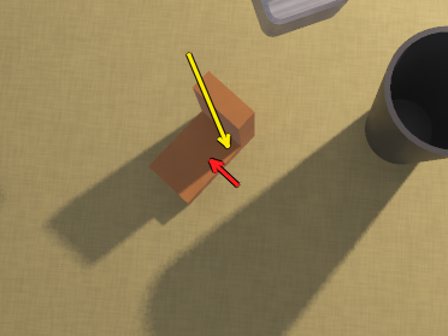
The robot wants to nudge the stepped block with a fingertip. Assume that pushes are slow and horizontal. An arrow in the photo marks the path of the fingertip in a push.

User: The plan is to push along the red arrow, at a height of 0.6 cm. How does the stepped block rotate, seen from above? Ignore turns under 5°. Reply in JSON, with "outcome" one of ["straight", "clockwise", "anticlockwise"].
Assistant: {"outcome": "clockwise"}
